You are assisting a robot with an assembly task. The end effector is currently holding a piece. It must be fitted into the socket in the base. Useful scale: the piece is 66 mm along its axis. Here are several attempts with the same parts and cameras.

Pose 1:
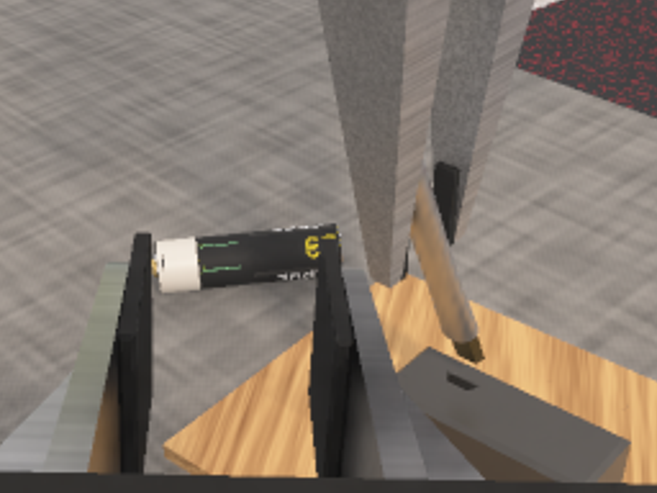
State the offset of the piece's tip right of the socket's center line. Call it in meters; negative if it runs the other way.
0.0014
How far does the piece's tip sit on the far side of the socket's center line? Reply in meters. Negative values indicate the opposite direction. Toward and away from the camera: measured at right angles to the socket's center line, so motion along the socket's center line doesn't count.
-0.0009
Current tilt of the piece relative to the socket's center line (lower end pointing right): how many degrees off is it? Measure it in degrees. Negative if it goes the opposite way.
12.8
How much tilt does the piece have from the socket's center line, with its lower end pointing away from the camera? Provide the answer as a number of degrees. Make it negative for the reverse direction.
19.8
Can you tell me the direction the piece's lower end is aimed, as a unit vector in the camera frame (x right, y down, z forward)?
[0.33, 0.53, 0.78]

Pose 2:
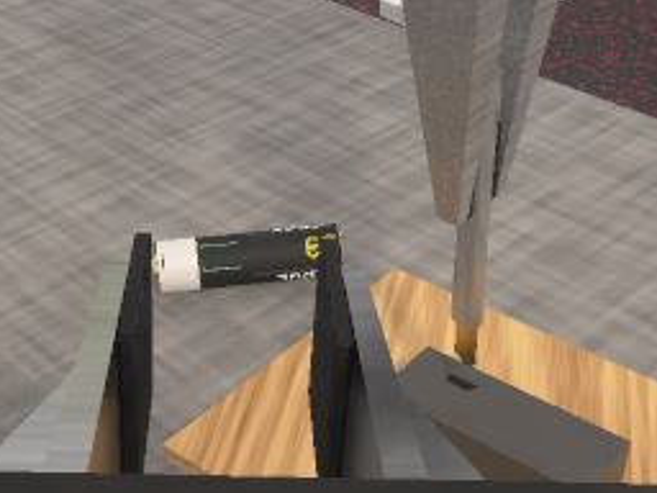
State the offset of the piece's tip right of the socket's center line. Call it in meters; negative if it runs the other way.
0.0003
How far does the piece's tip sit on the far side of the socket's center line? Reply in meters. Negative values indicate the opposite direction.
-0.0023
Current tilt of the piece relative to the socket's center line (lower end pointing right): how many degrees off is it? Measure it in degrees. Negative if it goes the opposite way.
0.7
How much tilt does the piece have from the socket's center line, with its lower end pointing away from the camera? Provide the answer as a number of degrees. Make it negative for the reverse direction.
1.1
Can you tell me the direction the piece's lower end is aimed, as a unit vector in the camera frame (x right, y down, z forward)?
[0.06, 0.77, 0.63]

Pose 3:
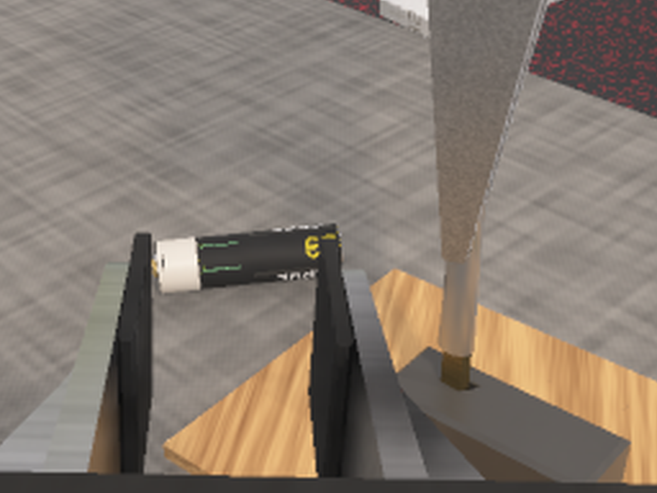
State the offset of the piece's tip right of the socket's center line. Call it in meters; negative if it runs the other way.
-0.0016
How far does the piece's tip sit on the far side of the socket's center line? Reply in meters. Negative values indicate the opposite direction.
-0.0014
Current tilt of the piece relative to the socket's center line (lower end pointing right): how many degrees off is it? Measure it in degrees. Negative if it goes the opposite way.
-0.3
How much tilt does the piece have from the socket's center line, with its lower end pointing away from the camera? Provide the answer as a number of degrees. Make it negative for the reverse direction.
1.0
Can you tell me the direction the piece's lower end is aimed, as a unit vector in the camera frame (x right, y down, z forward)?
[0.05, 0.77, 0.64]
